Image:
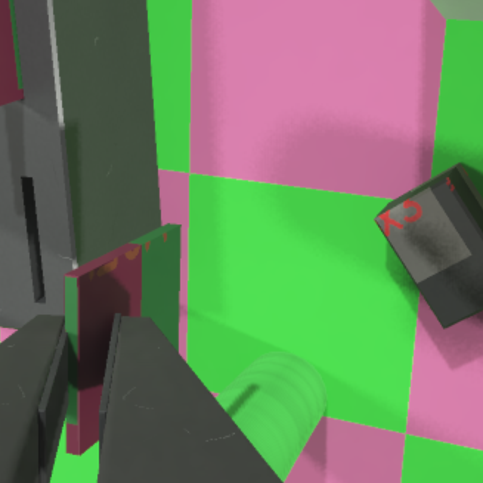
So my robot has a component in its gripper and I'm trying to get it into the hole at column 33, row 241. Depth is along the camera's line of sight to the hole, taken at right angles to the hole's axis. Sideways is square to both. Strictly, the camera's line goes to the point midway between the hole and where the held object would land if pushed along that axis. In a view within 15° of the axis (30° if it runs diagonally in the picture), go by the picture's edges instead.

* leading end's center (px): [173, 300]
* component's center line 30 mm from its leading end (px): [79, 362]
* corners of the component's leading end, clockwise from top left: [168, 222], [181, 224], [178, 375], [166, 373]
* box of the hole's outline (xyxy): [20, 176, 46, 303]
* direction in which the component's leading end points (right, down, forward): [0.40, -0.24, 0.88]
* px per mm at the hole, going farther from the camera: 4.4
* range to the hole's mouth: 19.5 cm
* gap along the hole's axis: 20.7 mm
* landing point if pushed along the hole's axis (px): [224, 258]
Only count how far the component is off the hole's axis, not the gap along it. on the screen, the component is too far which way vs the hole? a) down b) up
a
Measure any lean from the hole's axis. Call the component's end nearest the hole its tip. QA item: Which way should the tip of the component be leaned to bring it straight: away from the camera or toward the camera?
The tip should be leaned 4° toward the camera.
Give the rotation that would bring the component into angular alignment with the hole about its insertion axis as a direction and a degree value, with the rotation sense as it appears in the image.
anticlockwise 3 deg
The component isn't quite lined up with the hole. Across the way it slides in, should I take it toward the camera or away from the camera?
away
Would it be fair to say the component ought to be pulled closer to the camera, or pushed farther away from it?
pushed
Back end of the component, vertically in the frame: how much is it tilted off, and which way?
3°, up
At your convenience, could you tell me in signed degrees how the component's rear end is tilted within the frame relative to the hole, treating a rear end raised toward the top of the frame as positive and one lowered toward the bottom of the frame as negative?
+3°
